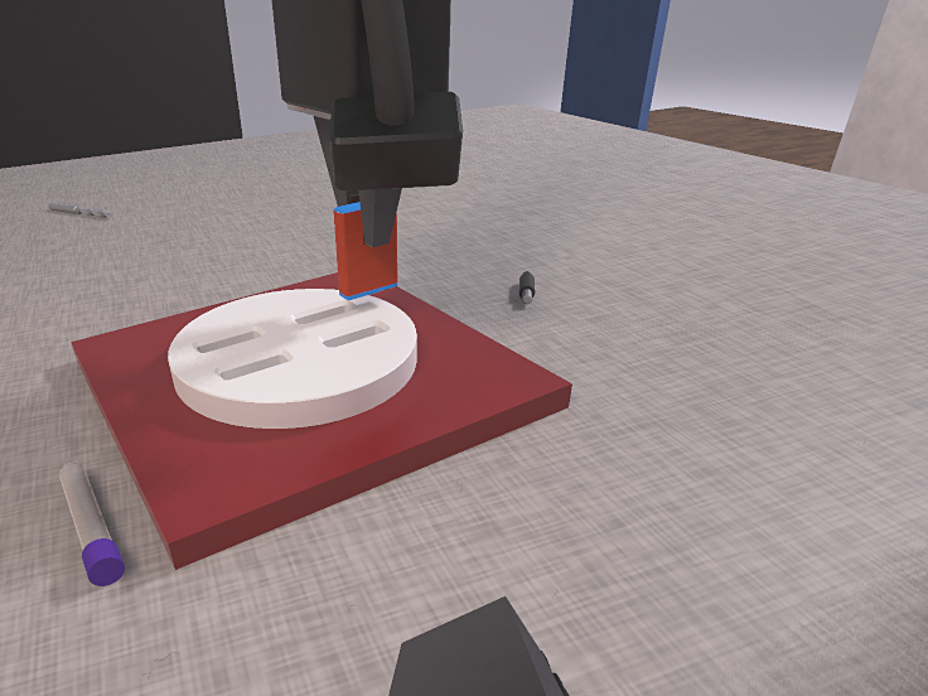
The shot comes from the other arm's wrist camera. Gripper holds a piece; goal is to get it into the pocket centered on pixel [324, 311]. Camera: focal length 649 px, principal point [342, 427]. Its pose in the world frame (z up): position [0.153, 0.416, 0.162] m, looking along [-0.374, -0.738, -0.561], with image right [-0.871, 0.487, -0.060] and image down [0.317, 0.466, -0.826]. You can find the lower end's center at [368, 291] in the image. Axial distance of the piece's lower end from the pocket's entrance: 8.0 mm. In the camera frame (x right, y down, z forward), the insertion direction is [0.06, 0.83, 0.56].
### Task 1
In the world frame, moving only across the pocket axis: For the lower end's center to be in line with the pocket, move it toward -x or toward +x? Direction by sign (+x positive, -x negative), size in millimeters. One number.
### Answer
22.1
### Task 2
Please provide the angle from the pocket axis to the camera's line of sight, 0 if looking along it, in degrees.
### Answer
66.1 degrees
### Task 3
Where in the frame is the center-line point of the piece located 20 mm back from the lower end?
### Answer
[367, 252]
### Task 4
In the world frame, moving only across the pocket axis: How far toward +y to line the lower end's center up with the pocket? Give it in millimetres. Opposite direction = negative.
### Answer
-7.7
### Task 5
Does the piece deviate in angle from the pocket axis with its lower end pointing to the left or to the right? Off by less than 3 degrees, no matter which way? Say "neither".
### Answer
neither
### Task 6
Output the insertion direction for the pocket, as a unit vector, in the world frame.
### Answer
[0.00, 0.00, -1.00]
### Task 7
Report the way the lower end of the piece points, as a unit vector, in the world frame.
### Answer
[0.00, -0.01, -1.00]
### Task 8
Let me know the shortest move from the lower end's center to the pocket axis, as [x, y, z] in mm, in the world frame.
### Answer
[22.1, -7.7, 0.0]
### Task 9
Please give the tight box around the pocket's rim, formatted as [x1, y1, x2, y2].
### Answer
[292, 301, 355, 323]
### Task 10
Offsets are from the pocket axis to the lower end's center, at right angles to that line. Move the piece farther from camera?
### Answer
No
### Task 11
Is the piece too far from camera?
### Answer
Yes
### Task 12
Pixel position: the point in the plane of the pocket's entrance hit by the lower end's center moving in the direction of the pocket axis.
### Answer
[369, 306]
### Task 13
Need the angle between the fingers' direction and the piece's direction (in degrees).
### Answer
0.0 degrees
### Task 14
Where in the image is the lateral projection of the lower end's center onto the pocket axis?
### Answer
[323, 297]
